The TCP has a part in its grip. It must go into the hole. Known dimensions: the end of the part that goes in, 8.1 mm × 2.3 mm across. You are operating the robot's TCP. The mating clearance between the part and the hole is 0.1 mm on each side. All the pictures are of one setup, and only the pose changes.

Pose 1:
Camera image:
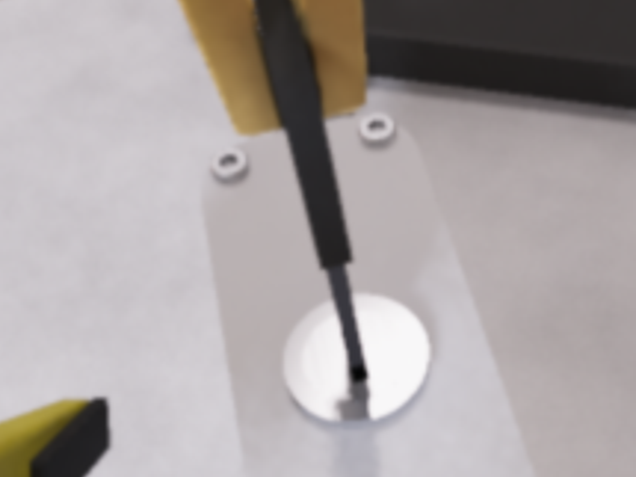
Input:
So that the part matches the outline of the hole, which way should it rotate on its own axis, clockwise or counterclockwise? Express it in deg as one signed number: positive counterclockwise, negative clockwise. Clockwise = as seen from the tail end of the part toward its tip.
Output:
0

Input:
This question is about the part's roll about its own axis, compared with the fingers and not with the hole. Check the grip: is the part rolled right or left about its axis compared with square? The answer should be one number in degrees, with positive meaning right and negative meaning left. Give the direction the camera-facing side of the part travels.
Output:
-1

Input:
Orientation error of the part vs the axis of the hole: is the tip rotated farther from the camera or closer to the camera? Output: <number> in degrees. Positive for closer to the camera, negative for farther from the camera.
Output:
0

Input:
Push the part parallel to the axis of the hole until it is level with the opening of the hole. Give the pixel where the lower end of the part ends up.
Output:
[355, 354]

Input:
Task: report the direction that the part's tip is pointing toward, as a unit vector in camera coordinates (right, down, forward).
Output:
[0.06, 0.61, 0.79]

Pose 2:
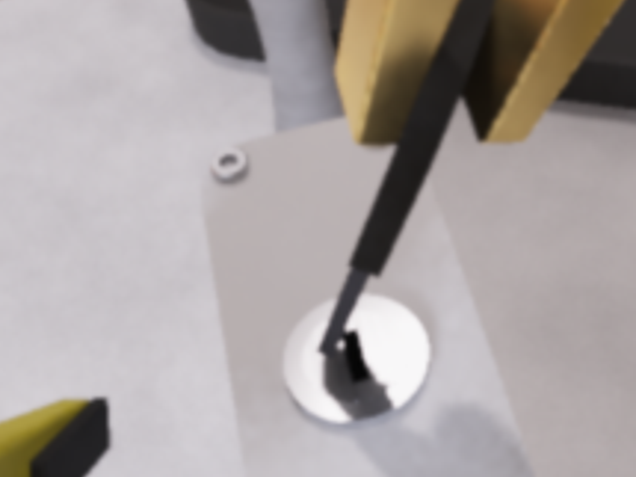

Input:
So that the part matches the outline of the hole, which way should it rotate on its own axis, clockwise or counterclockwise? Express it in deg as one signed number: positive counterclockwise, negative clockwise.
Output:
30

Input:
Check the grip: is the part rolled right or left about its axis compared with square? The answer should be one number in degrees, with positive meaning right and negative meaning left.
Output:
-30

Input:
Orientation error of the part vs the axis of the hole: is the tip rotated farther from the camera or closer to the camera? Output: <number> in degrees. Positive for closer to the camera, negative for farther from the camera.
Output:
-8

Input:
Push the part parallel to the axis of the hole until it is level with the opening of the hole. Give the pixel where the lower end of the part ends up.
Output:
[331, 348]

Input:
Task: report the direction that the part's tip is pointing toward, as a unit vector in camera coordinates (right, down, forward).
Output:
[-0.29, 0.55, 0.79]

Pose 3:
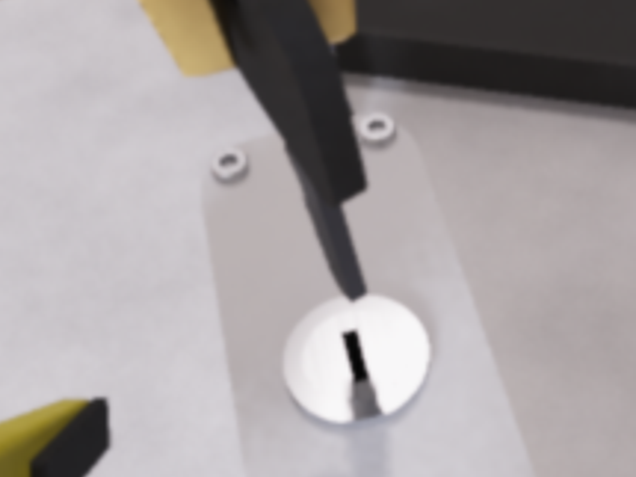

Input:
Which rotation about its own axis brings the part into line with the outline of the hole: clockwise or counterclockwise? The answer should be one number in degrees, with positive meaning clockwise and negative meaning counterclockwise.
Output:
16

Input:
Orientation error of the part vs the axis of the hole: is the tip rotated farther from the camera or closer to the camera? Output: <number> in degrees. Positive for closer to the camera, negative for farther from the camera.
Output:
-6

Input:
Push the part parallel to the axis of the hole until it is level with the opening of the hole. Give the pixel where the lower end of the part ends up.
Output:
[360, 338]

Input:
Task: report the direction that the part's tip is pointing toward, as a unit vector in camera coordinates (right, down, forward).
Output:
[0.08, 0.51, 0.86]

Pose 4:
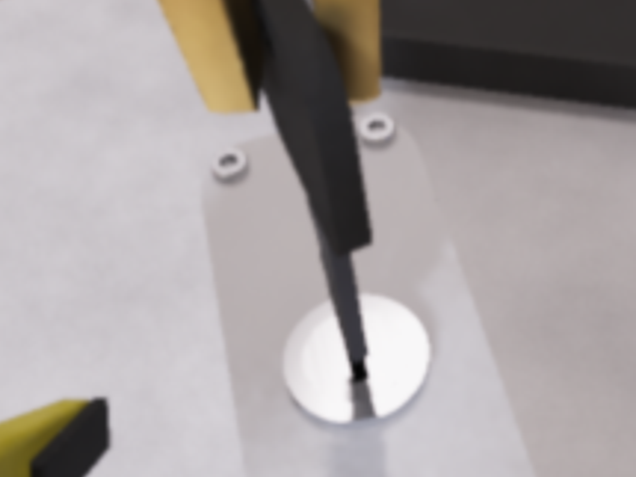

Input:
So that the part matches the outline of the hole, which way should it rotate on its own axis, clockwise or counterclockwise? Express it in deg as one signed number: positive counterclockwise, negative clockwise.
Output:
-8

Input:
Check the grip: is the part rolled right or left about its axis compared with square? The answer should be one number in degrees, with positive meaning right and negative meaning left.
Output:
20

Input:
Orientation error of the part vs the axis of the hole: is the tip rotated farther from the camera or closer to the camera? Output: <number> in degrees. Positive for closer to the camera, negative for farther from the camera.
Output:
0

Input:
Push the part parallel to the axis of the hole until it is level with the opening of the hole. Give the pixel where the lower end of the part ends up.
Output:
[358, 365]

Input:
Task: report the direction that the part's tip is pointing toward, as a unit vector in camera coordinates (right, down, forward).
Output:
[0.05, 0.61, 0.79]

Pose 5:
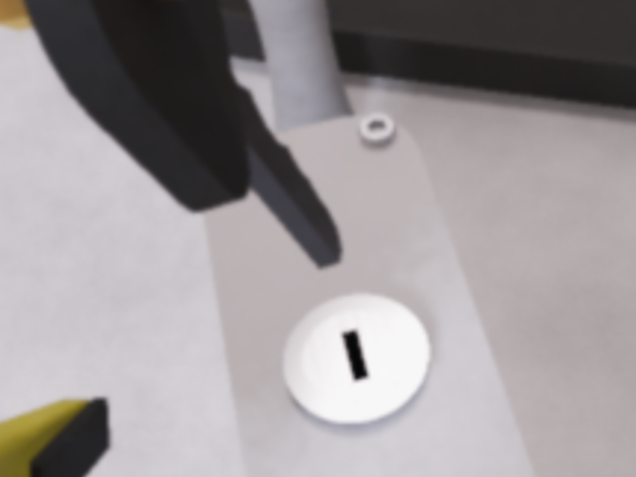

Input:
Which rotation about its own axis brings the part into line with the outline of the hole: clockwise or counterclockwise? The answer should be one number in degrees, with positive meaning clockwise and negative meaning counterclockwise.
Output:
-3

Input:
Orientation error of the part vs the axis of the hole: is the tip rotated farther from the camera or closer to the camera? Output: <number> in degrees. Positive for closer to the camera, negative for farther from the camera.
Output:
-13

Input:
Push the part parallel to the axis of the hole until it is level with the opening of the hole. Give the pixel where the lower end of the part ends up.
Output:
[362, 378]

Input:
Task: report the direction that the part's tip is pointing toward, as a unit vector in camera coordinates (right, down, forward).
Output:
[0.18, 0.38, 0.91]
